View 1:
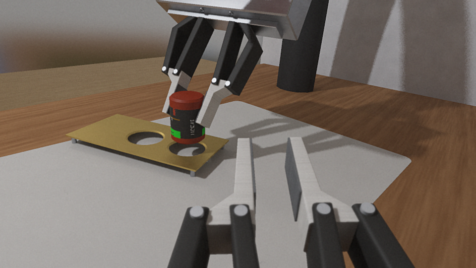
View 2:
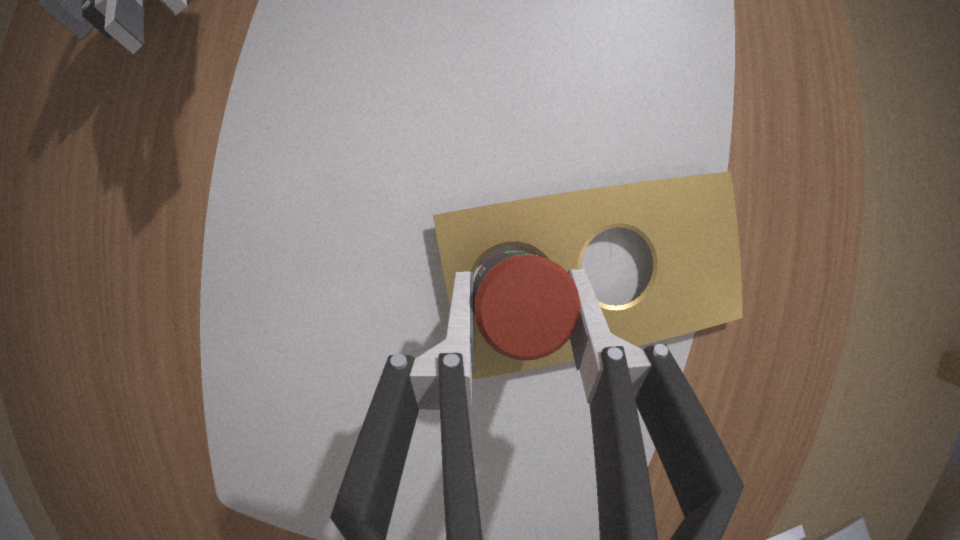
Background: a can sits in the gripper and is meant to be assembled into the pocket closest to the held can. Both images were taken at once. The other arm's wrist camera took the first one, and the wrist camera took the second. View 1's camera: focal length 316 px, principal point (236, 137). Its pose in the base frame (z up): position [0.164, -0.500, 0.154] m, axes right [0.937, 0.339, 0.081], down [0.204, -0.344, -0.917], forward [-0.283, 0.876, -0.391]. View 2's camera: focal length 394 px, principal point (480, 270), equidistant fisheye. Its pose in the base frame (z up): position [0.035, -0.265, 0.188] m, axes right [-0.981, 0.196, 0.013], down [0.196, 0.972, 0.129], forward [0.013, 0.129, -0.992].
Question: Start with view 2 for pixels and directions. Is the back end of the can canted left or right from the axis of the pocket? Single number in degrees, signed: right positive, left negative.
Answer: 1

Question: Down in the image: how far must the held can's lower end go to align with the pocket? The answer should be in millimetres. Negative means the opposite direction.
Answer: 0.3

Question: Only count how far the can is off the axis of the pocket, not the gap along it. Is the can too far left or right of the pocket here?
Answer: left

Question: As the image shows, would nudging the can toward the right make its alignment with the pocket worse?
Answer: No

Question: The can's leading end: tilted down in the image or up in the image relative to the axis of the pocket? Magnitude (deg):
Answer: down, 3°

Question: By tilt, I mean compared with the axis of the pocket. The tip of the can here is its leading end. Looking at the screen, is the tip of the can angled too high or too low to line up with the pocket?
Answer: Too low
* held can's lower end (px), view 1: (188, 137)
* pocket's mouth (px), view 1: (187, 147)
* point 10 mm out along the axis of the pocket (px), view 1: (187, 138)
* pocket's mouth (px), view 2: (513, 286)
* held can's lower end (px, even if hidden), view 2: (512, 290)
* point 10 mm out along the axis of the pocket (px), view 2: (515, 290)
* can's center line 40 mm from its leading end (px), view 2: (527, 307)
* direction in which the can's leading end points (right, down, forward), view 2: [-0.04, -0.08, 1.00]
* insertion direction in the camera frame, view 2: [-0.01, -0.13, 0.99]
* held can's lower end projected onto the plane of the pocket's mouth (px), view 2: (510, 286)
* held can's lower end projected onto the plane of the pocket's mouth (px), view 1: (188, 147)
